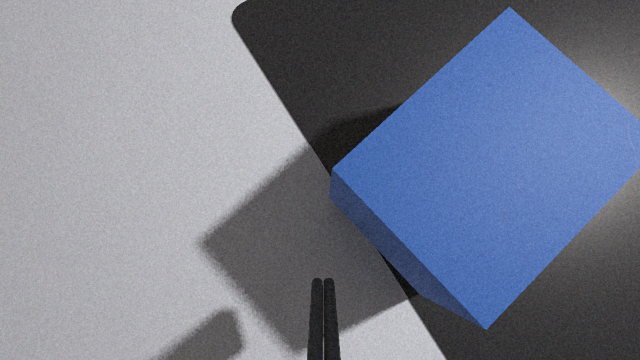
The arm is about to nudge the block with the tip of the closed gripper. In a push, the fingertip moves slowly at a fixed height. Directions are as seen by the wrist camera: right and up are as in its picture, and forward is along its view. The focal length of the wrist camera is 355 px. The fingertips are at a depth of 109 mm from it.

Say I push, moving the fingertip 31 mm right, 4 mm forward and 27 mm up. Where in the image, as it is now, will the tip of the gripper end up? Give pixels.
[418, 216]

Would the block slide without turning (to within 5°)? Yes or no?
Yes

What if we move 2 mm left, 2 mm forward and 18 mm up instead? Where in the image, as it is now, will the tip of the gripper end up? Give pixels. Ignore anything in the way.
[318, 246]
